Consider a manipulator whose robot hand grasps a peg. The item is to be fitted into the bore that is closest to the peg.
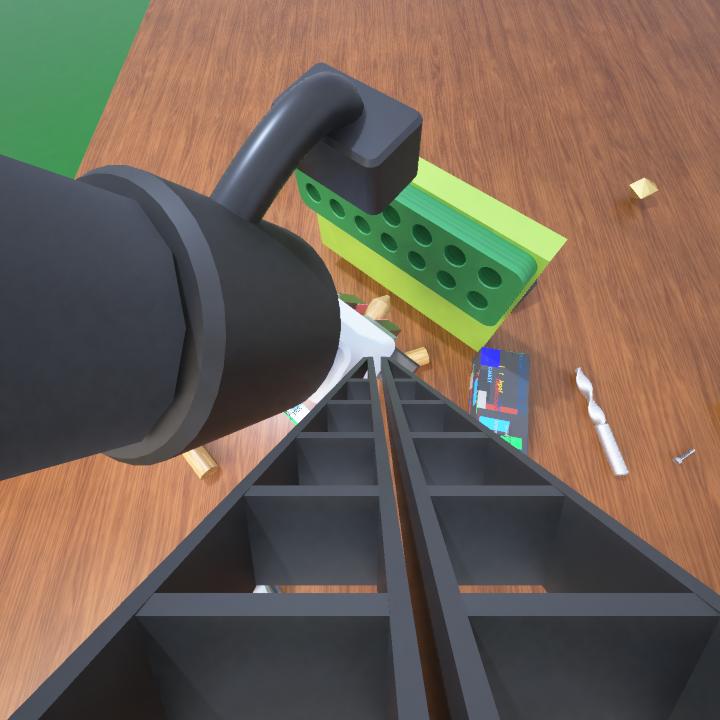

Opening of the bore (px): (416, 260)
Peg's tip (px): (388, 296)
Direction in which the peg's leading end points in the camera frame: [0.54, -0.78, 0.31]
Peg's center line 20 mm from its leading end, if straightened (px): (371, 314)

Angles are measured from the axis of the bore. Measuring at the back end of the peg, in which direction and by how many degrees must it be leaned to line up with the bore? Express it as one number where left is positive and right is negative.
+7.3°

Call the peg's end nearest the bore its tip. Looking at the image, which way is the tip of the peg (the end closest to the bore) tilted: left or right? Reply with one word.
left

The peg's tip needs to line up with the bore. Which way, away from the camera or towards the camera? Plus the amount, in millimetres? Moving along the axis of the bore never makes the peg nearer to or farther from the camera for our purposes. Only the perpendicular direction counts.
Towards, 4.5 mm

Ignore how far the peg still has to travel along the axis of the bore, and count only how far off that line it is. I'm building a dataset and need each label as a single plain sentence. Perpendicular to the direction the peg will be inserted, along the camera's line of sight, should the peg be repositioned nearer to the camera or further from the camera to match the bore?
It should be repositioned nearer to the camera.
